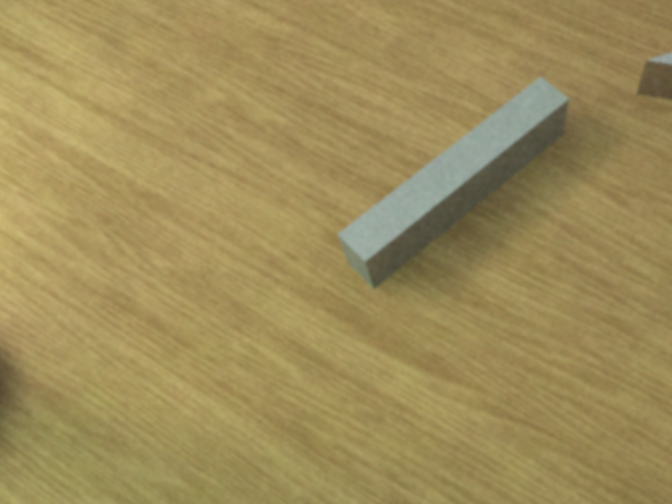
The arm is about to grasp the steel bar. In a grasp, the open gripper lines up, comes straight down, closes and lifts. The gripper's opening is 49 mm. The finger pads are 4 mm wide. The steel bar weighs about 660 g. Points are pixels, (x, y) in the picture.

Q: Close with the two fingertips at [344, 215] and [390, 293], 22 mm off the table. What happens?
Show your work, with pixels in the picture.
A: Way in: clear.
The fingers overlap it by 9 mm from their tips.
Width at the pads: 21 mm
Once gripped, the pads press on it about 10° from head-on.
Weight: about 660 g
Center of mass: [459, 180], 62 mm horizontally from the middle of where it's gripped
That's more twist than the pads can resist.
Answer: It swings in the fingers, since they grip too far from its center of mass.
